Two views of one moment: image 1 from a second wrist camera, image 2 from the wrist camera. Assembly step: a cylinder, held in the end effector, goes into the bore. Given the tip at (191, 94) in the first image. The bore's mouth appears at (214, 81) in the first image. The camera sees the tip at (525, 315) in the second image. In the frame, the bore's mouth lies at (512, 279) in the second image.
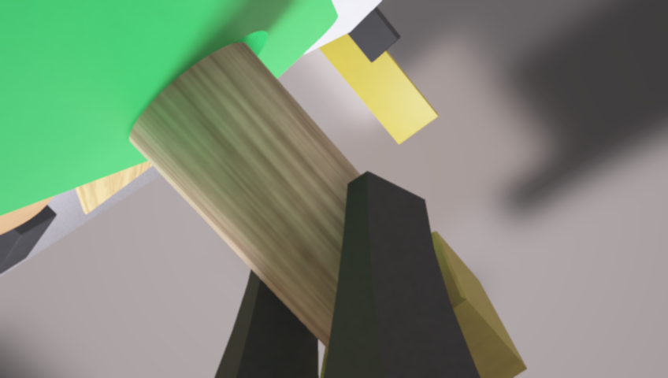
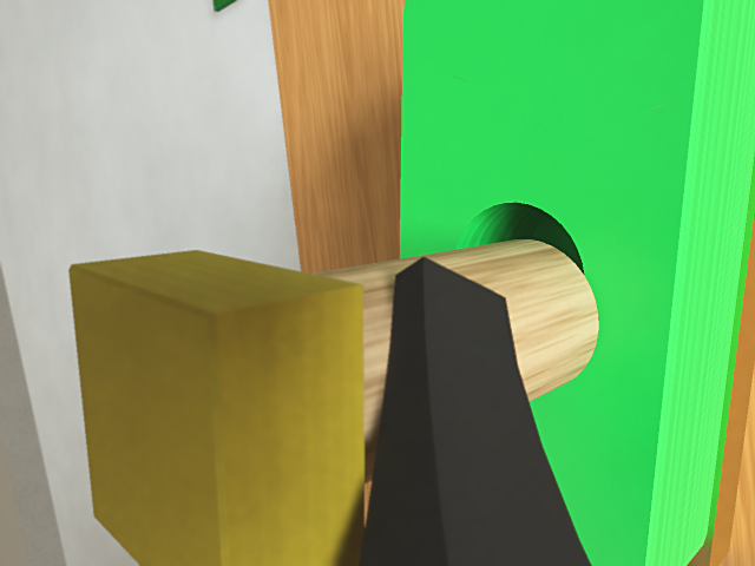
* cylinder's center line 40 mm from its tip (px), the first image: (340, 257)
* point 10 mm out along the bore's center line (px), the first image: (250, 121)
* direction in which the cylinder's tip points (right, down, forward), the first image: [-0.66, -0.74, -0.13]
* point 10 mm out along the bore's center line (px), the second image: (479, 287)
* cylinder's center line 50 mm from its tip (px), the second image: (292, 390)
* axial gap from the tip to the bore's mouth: 0.3 mm
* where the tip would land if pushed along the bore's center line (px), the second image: (526, 314)
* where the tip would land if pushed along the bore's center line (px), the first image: (190, 93)
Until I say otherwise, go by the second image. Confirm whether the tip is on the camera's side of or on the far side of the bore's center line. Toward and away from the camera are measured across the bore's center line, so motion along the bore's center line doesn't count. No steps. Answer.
camera's side
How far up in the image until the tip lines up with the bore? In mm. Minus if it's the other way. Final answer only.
6.6
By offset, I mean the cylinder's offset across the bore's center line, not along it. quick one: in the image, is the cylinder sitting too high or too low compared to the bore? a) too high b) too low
b
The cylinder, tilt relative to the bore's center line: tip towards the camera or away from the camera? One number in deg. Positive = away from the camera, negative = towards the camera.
-1
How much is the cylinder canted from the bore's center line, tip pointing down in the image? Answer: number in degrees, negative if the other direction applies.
0
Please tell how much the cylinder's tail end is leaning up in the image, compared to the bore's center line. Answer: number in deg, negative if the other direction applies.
0
